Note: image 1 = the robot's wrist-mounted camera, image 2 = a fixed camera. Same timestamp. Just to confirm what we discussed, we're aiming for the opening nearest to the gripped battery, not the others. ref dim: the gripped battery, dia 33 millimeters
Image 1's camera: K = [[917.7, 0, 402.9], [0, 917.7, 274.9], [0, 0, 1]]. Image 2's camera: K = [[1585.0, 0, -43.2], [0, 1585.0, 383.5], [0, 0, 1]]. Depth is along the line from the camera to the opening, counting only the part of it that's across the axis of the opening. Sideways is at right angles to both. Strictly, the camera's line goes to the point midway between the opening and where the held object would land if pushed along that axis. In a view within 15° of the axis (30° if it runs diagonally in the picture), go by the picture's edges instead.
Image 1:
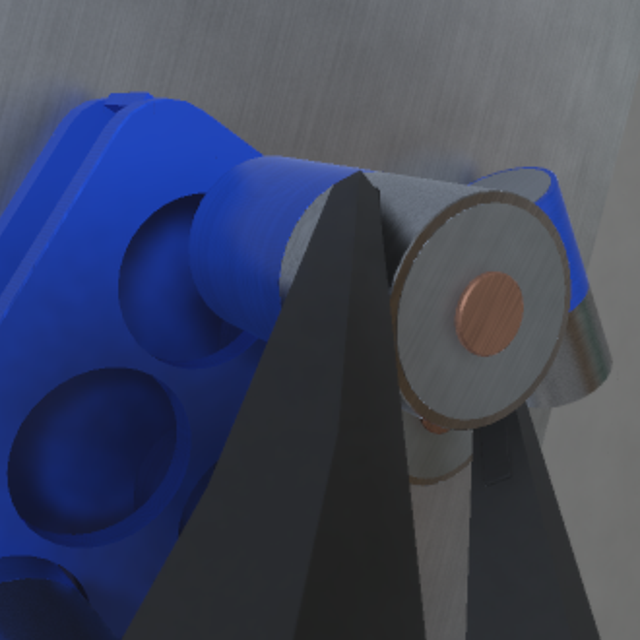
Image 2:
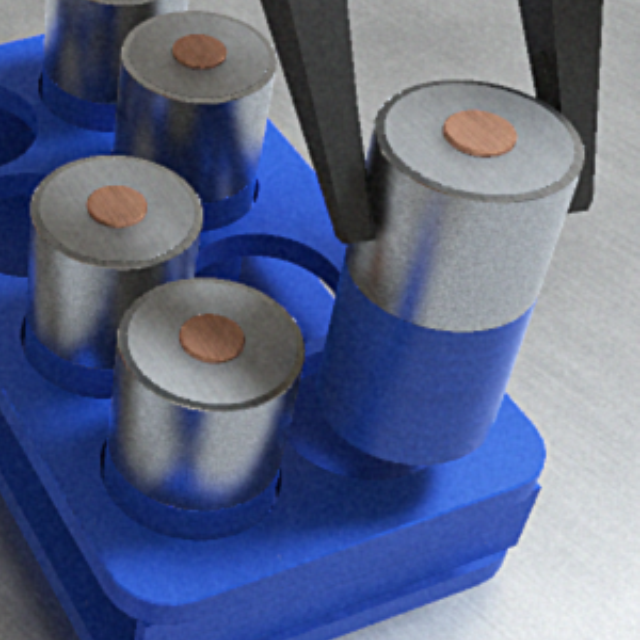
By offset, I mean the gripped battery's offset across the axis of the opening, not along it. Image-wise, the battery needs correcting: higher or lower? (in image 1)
Lower

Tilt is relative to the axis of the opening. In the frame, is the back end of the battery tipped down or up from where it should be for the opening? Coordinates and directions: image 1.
down

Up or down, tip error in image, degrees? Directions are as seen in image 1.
Up 2°

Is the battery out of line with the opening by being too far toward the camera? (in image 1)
No
